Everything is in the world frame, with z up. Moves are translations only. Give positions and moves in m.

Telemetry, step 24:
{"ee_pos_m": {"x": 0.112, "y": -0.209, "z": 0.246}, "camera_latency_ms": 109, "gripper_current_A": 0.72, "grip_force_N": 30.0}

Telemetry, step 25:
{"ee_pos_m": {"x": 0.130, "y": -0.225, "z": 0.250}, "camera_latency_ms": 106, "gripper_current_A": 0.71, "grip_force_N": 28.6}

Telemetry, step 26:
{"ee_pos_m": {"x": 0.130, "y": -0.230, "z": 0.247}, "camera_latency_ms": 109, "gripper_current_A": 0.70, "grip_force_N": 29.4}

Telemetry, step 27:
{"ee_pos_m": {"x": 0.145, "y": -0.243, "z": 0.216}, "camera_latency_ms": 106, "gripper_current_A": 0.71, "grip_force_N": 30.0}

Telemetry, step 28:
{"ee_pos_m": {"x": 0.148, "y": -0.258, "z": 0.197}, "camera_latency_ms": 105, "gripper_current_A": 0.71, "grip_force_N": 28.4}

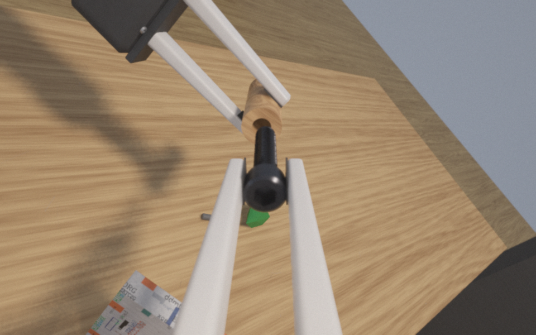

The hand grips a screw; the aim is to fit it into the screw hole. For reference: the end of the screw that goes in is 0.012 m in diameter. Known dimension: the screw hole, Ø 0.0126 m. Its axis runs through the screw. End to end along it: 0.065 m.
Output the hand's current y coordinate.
-0.258
